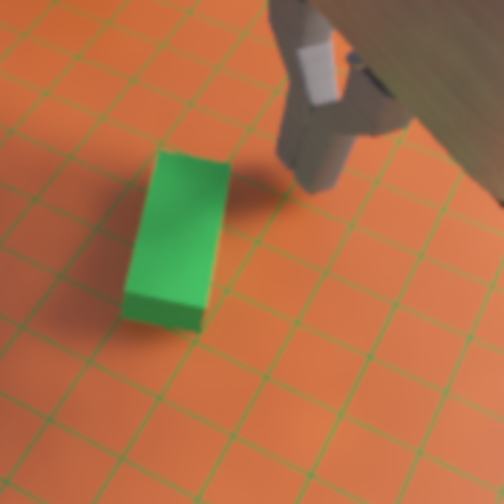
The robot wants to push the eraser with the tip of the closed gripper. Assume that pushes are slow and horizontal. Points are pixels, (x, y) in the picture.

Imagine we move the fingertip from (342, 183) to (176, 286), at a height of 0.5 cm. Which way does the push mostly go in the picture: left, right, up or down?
left

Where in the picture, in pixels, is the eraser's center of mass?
(178, 237)

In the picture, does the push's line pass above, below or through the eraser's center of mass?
Below it

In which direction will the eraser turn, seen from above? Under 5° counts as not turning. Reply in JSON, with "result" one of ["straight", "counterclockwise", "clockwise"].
{"result": "clockwise"}
